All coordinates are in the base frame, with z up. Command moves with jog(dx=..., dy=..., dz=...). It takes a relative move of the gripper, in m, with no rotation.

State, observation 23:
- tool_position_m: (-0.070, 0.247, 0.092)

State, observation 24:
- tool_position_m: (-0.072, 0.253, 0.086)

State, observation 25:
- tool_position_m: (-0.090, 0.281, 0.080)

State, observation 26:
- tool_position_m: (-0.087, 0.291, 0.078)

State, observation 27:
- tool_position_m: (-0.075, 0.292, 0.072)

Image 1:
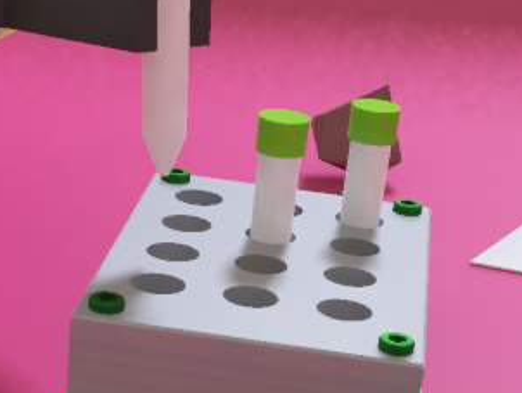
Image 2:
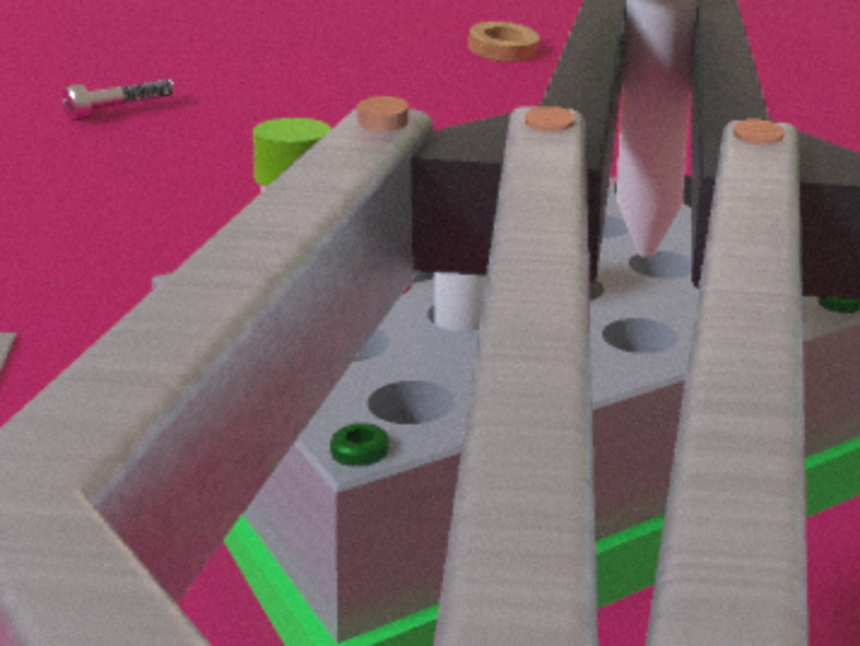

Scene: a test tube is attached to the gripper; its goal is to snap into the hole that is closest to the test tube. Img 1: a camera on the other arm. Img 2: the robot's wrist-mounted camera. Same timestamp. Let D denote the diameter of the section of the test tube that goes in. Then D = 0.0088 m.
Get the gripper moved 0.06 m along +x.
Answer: jog(dx=0.060, dy=0.000, dz=0.000)
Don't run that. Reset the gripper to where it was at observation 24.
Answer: jog(dx=0.003, dy=-0.039, dz=0.014)
